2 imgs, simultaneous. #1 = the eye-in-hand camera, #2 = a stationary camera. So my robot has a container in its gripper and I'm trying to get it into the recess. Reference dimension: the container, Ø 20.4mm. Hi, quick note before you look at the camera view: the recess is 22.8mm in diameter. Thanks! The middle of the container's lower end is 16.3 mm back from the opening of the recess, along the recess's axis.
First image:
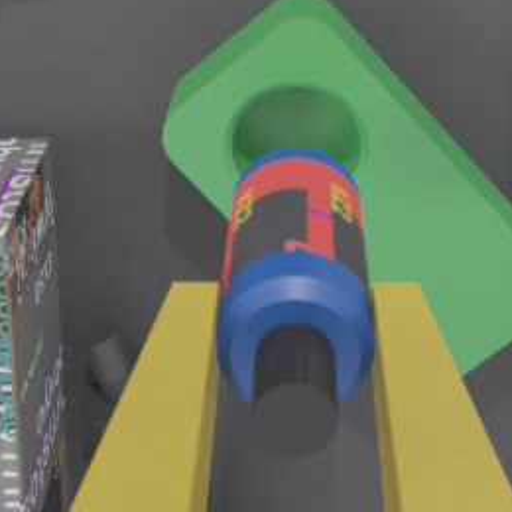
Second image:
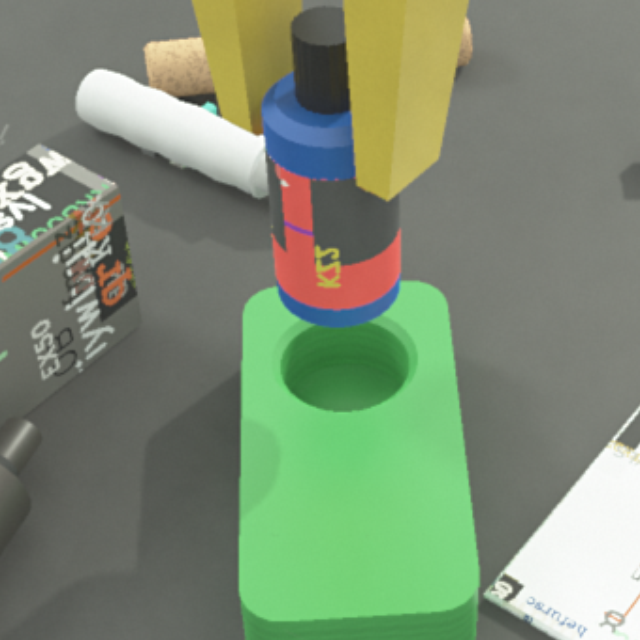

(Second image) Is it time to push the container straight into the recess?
Yes. It's lined up and straight, so slide it straight in.
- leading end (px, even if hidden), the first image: [296, 200]
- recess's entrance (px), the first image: [296, 150]
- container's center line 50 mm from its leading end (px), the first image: [294, 407]
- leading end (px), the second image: [339, 293]
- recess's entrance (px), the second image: [344, 358]
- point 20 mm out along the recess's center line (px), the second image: [341, 274]
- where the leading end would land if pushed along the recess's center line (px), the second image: [342, 361]
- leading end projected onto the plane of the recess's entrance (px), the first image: [296, 154]

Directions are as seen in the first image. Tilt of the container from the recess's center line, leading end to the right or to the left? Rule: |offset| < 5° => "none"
none
